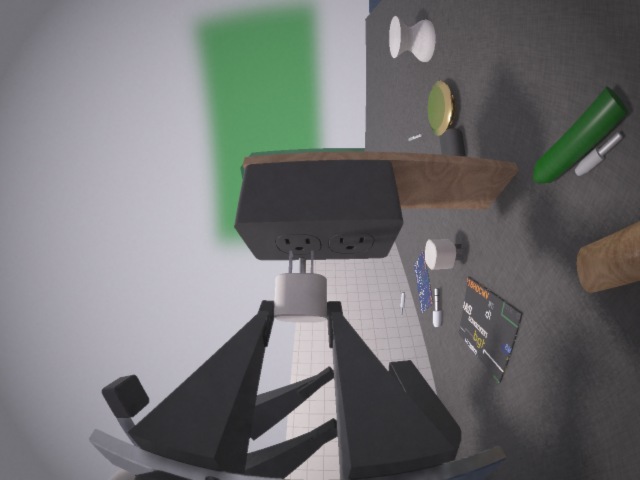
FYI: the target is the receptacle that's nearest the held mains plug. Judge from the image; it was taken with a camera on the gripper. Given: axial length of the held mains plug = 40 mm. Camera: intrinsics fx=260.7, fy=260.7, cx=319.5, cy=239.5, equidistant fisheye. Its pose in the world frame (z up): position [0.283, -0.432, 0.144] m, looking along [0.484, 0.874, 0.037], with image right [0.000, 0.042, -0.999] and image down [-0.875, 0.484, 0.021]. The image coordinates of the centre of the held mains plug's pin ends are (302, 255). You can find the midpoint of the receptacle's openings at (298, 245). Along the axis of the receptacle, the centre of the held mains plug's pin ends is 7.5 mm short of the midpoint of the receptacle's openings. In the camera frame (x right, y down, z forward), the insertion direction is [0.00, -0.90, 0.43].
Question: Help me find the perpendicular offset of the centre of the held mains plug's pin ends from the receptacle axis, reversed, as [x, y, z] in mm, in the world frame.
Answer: [0.1, 1.6, 2.6]
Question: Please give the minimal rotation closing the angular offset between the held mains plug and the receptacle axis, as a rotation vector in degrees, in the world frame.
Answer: [0, 0, 0]
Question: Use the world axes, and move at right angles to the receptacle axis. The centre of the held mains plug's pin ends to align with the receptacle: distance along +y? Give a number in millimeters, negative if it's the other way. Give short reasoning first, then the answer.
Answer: Move right ≈ -2.4 mm, along [0.01, 0.12, -0.99]
Move to the far side ≈ 1.9 mm, along [0.06, 0.99, 0.12]
y: -2.4 × 0.12 + 1.9 × 0.99 = 1.6 mm
Answer: 1.6
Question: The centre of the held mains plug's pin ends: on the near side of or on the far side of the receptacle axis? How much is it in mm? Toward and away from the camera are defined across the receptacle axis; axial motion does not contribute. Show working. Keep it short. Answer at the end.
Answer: Tip at (302, 255), receptacle at (298, 245)
Gap along the axis ≈ 7.5 mm
Pushed straight in, it lands at (302, 244)
Its miss has a component of 1.2 px to the near side
Scale that way ≈ 0.65 px/mm
Offset = 1.2 / 0.65 = 1.8 mm
Answer: Near side, 1.8 mm
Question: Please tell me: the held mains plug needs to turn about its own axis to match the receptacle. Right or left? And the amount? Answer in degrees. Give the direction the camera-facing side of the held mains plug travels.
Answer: Left, 3°
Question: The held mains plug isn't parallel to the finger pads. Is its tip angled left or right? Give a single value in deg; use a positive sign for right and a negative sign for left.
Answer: 0
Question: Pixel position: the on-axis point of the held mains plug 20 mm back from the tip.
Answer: (301, 286)
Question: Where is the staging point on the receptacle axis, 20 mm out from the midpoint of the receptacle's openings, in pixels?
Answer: (297, 275)
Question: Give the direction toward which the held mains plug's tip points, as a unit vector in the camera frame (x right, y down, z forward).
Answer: [0.00, -0.90, 0.43]
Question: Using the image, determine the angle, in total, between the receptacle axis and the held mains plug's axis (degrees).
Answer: 0°
